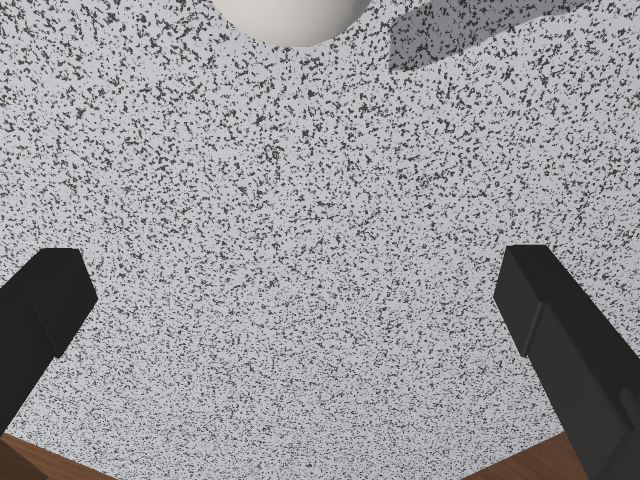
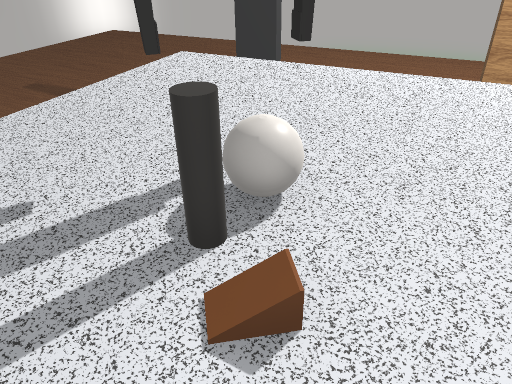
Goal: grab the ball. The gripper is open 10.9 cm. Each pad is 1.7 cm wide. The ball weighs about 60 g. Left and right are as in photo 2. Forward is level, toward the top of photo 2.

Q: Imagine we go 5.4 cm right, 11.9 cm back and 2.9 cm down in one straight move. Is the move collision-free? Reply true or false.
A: false
